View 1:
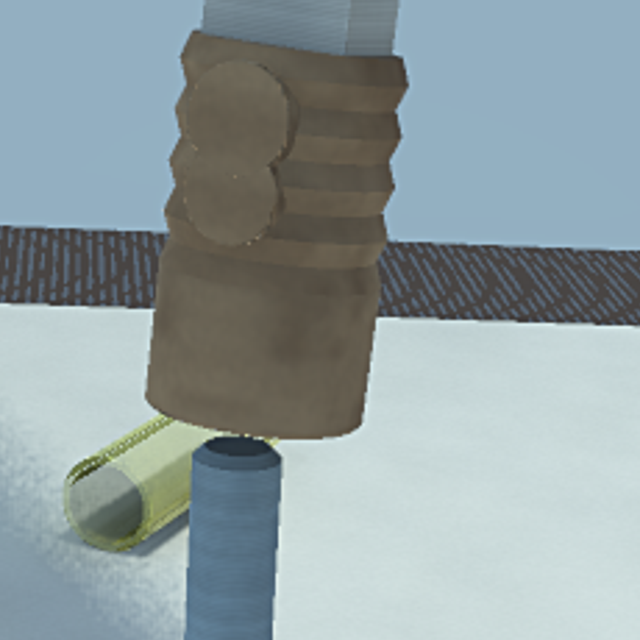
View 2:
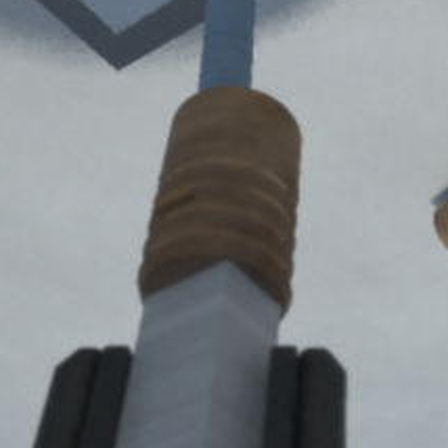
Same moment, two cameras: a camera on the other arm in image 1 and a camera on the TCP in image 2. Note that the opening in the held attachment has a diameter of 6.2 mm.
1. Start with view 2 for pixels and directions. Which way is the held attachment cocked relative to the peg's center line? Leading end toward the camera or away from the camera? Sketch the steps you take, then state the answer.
If it were straight, the held attachment would be seen about 46° from end-on
It's seen about 40° from end-on
Its back end leans 46 - 40 = 6° toward the camera, so its leading end points away from the camera
Answer: Away
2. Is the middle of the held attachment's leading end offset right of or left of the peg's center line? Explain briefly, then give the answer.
Leading end at (237, 136), peg at (222, 118)
Gap along the axis ≈ 2.7 mm
Pushed straight on, it lands at (238, 118)
Its miss has a component of 15.8 px right
Scale that way ≈ 9.38 px/mm
Offset = 15.8 / 9.38 = 1.7 mm
Answer: Right
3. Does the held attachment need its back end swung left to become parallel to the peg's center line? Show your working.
Leading end at (237, 136)
30 mm back along its center line: (204, 366)
If it were straight, that would be at (220, 385)
The difference has a component of 18.1 px left
At about 11.85 px/mm, that's 18.1 / 11.85 = 1.5 mm
Its back end leans asin(1.5 / 30) = 3° that way, so its leading end points right
Answer: No
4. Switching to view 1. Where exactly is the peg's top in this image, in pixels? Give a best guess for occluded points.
(238, 445)
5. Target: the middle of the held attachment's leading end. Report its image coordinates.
(253, 412)
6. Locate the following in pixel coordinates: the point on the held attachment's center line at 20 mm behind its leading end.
(291, 93)
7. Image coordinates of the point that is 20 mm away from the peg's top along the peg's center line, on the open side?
(253, 134)
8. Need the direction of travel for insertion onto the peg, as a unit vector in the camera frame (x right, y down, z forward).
[-0.06, 0.93, 0.37]
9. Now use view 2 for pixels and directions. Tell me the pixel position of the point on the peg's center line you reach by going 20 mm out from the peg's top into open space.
(210, 267)
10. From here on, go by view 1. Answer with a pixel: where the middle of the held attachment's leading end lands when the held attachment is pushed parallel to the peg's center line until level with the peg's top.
(251, 453)
